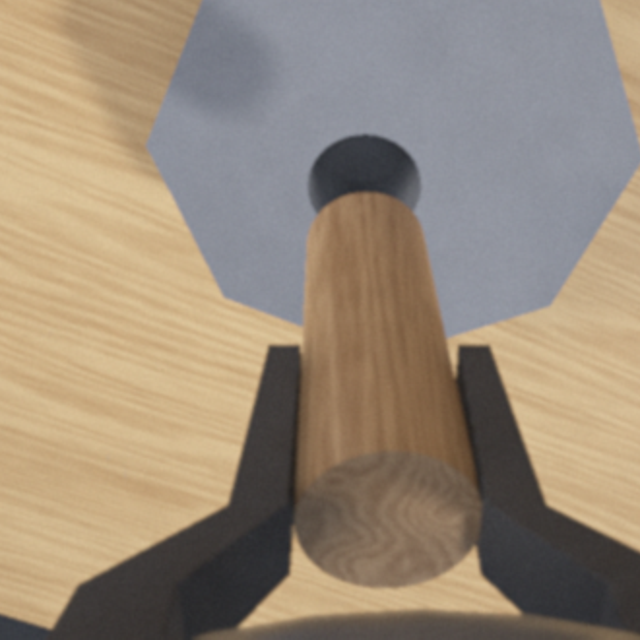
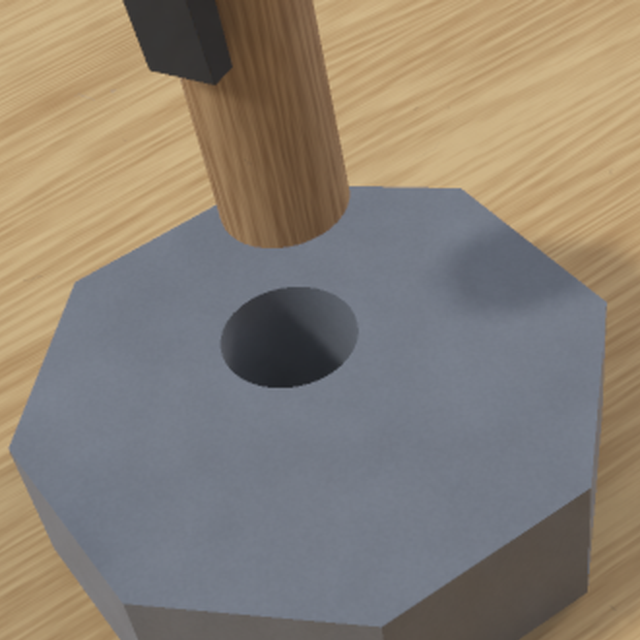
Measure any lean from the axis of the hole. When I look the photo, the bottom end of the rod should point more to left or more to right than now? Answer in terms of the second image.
left

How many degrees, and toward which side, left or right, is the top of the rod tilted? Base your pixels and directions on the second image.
2 degrees, left

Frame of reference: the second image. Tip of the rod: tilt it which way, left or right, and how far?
2° to the left

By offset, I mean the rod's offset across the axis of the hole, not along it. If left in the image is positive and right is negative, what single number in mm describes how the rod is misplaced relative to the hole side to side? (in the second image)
-3.5 mm

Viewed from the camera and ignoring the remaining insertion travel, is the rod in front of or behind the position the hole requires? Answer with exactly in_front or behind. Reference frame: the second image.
in_front

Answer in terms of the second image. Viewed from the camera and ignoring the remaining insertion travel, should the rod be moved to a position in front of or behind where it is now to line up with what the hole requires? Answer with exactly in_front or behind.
behind

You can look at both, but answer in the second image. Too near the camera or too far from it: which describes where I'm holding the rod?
Too near the camera.
